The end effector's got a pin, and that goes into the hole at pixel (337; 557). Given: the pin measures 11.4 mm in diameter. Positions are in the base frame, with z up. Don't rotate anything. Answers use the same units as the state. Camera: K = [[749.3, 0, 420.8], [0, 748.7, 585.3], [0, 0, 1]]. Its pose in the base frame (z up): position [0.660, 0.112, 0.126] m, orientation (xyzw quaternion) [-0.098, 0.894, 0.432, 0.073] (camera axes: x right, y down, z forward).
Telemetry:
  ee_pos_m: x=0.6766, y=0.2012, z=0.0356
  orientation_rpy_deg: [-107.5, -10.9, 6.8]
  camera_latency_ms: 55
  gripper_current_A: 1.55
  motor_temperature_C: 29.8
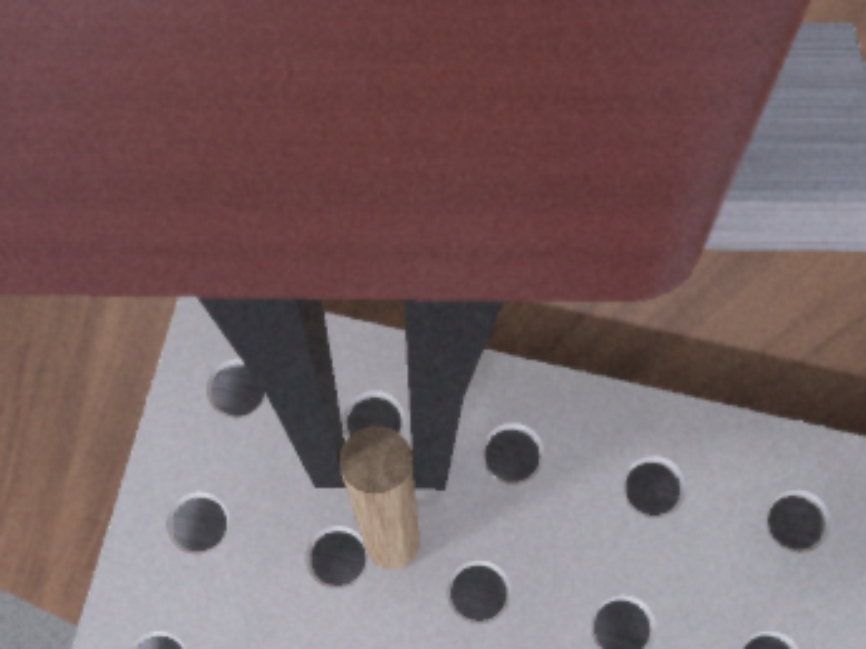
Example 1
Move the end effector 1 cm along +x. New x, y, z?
x=0.6866, y=0.2012, z=0.0356
